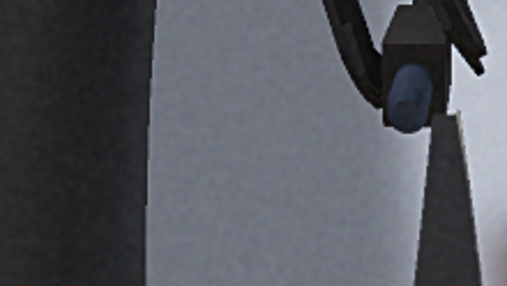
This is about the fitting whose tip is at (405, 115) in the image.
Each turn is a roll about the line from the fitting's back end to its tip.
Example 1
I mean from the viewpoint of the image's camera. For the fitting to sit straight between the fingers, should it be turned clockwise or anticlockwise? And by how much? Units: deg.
28 degrees anticlockwise
